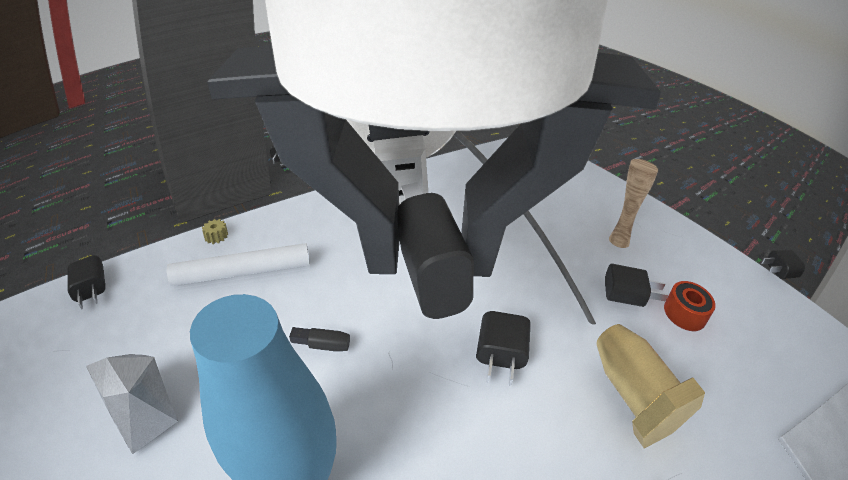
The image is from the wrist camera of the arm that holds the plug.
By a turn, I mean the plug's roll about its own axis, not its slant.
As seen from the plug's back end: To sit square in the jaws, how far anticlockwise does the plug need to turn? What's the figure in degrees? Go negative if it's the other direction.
-5

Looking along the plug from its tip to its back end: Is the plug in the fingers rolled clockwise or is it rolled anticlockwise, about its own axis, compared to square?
clockwise
